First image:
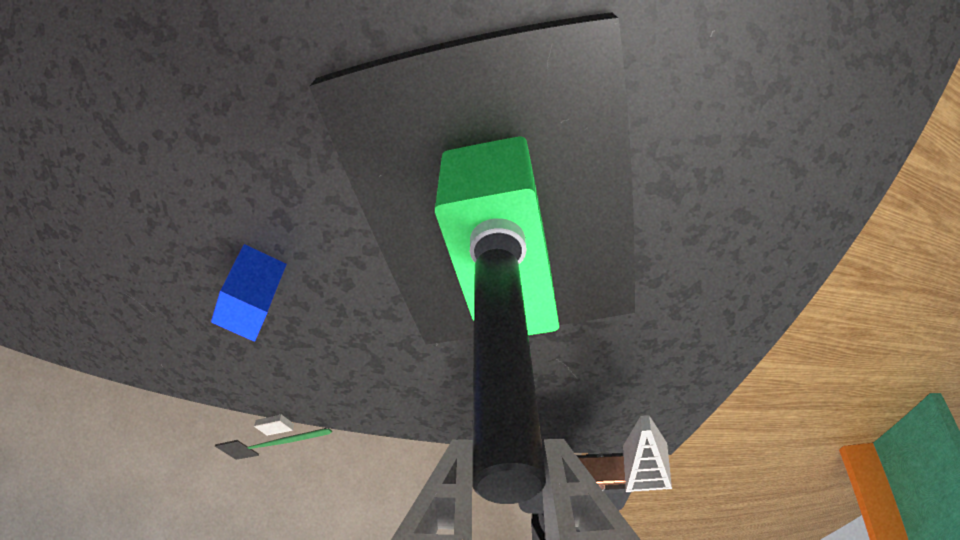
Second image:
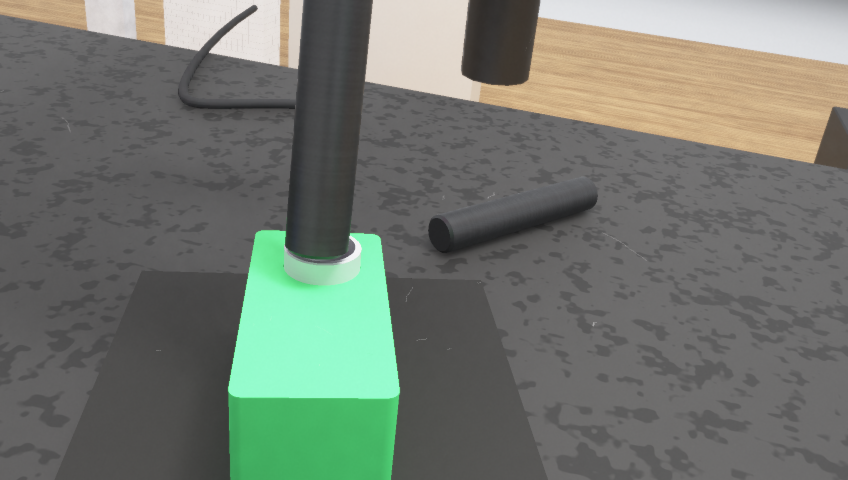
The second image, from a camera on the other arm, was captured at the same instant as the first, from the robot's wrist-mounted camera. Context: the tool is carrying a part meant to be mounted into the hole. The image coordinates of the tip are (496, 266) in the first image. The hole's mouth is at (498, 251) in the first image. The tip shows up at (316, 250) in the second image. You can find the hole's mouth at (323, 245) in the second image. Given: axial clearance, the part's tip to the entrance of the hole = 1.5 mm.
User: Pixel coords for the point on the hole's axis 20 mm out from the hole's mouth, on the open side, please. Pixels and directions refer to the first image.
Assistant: (499, 289)

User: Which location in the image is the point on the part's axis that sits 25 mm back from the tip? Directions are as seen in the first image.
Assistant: (499, 305)

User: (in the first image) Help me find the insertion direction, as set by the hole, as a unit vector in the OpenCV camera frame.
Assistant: [0.00, -0.68, 0.74]

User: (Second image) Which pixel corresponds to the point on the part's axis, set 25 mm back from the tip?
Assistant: (324, 158)

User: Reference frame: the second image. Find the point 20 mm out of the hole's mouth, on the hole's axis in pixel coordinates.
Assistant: (325, 178)

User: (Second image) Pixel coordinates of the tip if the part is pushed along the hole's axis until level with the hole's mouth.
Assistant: (316, 255)

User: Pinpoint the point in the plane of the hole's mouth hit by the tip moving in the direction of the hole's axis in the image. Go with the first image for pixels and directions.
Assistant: (496, 264)

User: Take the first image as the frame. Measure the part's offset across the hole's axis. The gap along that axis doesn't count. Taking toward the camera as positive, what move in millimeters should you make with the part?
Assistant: 6.2 mm

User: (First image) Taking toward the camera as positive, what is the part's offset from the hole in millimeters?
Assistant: -6.2 mm

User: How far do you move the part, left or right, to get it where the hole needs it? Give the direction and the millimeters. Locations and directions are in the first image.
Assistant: 0.7 mm right

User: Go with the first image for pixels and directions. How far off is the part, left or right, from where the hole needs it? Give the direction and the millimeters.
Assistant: 0.7 mm left

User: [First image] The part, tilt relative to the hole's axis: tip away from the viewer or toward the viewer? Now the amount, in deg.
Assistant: 10.9° away

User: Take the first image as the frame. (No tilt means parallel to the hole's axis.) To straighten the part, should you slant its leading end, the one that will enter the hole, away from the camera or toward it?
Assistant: toward

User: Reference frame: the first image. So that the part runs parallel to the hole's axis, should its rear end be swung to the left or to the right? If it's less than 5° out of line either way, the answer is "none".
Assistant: none
